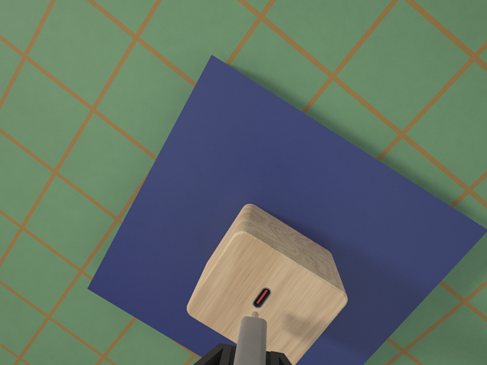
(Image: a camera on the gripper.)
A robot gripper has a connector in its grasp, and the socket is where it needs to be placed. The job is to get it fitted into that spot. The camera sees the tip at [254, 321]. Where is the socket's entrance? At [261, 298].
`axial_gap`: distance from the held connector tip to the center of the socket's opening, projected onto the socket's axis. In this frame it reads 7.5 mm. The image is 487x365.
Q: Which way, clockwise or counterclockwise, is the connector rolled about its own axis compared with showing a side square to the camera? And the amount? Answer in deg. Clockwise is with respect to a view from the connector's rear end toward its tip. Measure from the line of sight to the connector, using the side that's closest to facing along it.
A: 0°
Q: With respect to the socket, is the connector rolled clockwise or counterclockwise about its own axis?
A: Counterclockwise
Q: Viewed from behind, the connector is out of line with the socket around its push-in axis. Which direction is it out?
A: Counterclockwise
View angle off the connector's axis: 35°
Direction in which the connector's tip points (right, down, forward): [0.11, -0.20, 0.97]
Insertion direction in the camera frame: [0.11, -0.24, 0.97]
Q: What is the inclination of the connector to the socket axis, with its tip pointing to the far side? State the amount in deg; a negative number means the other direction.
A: 2
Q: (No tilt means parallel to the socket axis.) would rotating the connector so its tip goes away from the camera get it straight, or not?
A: no
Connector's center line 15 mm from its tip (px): [250, 352]
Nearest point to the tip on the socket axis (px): [260, 310]
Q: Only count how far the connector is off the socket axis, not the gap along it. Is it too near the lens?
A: No
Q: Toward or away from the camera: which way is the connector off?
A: Away from the camera
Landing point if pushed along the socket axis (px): [255, 308]
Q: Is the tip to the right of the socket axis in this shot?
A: No
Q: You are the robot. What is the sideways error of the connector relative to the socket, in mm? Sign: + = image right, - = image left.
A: -2 mm
